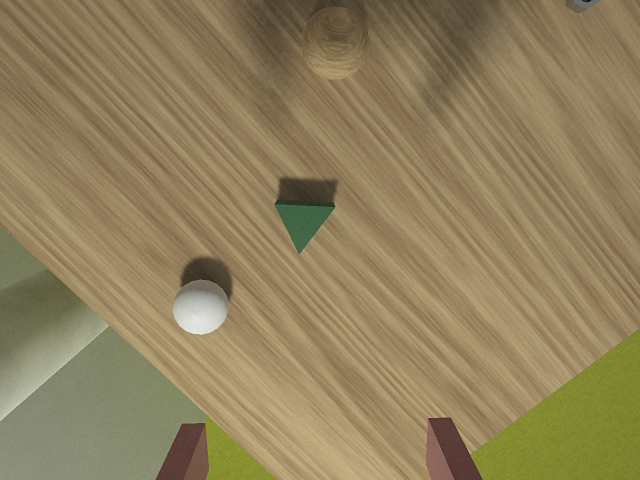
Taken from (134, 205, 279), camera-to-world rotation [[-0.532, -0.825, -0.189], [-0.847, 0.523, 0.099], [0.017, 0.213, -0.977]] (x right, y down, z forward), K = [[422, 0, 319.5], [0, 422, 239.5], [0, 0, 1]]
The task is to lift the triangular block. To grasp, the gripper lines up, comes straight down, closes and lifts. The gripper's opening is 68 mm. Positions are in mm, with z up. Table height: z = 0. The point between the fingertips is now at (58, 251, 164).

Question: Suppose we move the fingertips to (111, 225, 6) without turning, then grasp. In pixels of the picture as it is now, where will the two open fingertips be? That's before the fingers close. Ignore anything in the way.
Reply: (252, 197) and (357, 195)

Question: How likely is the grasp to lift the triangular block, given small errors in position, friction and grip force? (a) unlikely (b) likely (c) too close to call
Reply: b
